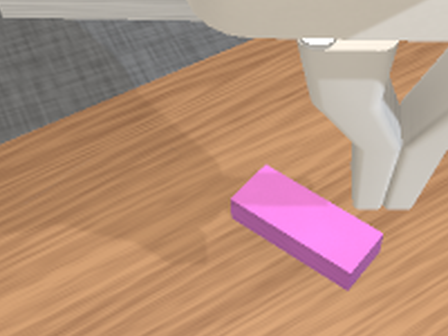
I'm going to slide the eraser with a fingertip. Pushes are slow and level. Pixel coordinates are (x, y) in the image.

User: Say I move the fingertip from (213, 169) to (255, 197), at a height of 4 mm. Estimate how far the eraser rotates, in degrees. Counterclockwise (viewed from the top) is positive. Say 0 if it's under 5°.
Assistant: 0
